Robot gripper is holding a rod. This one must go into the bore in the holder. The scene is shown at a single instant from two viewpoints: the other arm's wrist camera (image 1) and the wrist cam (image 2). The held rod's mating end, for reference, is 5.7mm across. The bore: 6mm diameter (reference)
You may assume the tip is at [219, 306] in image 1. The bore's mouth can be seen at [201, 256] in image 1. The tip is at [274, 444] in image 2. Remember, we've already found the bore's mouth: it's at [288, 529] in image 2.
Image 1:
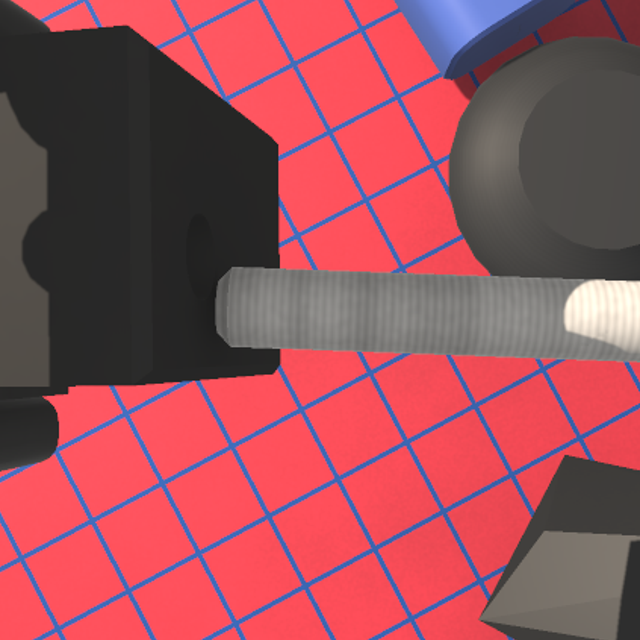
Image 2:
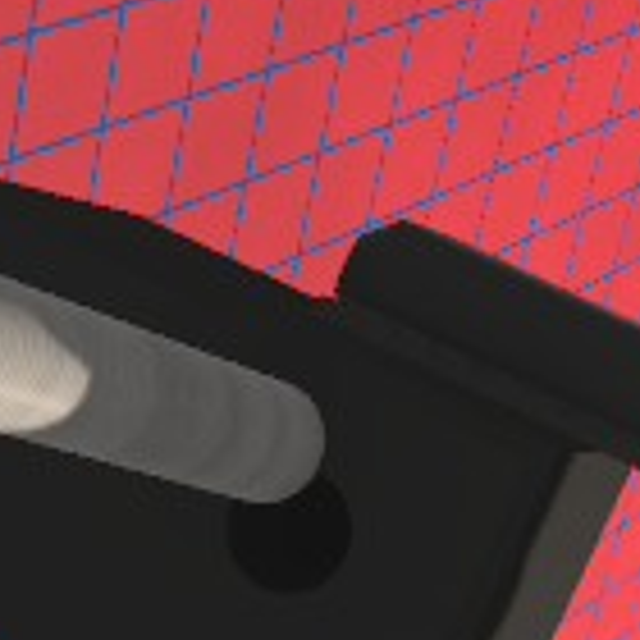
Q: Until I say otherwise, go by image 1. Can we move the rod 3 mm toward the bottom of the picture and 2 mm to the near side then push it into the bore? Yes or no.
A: No. That move goes the wrong way. Swing the rod's back end 3.8 degrees toward the top of the picture and 11.2 degrees to the near side, pivoting on its tip. Move the rod 3 mm toward the top of the picture and 2 mm to the near side. Then push it straight in.
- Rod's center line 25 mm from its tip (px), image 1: [572, 319]
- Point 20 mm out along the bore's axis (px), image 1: [494, 246]
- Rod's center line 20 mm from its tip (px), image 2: [72, 378]
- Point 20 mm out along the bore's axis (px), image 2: [161, 542]
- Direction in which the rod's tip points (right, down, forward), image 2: [0.35, 0.13, 0.93]
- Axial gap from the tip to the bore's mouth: 1 mm
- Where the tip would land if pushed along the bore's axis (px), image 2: [277, 444]
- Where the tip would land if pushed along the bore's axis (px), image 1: [211, 306]
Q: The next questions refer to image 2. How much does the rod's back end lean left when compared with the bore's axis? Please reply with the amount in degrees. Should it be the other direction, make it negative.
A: 9.1
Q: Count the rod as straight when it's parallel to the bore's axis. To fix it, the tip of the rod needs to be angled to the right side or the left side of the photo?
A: It needs to be angled to the left side.
